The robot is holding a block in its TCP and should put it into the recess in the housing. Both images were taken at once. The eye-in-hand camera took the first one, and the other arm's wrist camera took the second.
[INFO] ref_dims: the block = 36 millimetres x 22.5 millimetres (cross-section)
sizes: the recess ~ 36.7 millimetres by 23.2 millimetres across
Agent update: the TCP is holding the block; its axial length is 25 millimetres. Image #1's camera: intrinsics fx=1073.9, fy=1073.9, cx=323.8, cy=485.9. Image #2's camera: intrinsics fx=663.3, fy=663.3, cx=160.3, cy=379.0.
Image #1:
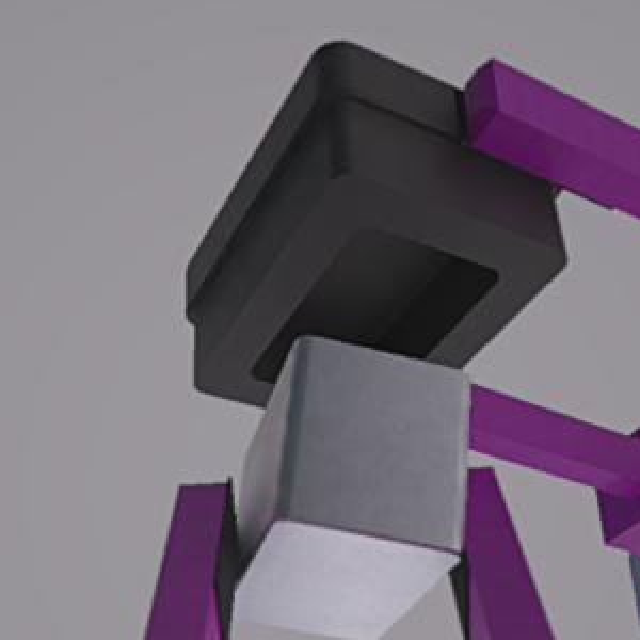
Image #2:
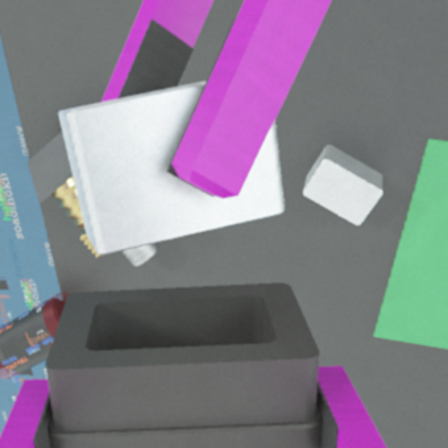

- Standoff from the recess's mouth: 1.85 cm
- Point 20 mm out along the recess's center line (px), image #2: [175, 225]
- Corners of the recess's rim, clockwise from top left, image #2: [95, 303], [262, 295], [278, 342], [84, 351]
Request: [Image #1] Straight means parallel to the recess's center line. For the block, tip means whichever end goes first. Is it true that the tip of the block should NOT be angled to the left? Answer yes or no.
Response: no
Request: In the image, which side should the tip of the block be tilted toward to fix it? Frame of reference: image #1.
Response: Left
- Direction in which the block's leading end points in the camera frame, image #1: [0.10, -0.89, 0.44]
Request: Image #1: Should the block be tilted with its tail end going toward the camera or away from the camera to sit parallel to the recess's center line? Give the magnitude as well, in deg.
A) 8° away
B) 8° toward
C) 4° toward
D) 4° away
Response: C
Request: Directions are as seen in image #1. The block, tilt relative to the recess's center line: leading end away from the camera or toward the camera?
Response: Toward
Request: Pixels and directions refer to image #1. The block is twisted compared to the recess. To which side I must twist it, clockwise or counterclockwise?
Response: Clockwise
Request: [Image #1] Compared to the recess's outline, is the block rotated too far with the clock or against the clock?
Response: against
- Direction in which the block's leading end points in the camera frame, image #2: [0.18, 0.90, 0.40]
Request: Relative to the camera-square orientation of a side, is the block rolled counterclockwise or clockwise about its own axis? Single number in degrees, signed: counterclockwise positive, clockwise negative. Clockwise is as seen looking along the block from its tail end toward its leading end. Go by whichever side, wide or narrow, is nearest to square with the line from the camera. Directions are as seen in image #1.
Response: -13
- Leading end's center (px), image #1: [348, 420]
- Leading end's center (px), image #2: [181, 224]
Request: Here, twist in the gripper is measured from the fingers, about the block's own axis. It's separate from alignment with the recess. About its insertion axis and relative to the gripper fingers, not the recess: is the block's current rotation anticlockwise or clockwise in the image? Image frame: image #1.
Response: clockwise
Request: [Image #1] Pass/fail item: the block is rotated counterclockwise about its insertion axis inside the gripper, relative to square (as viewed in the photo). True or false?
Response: False
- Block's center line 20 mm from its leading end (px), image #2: [162, 117]
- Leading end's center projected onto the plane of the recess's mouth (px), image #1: [341, 314]
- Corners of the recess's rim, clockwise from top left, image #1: [361, 221], [506, 273], [374, 411], [245, 376]
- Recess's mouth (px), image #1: [368, 327]
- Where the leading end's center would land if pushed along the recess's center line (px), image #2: [184, 310]
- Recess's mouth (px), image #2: [179, 321]
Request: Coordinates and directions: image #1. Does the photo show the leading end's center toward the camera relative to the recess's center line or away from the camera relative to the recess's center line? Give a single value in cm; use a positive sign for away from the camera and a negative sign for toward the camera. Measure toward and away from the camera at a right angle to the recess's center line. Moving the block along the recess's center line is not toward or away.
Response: -0.36
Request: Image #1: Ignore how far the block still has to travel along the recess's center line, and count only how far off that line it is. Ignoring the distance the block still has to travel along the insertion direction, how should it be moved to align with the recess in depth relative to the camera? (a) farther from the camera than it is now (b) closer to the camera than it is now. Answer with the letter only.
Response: a
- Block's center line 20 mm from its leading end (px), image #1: [334, 556]
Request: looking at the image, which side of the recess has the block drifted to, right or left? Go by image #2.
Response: right
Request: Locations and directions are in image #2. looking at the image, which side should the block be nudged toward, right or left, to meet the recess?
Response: left
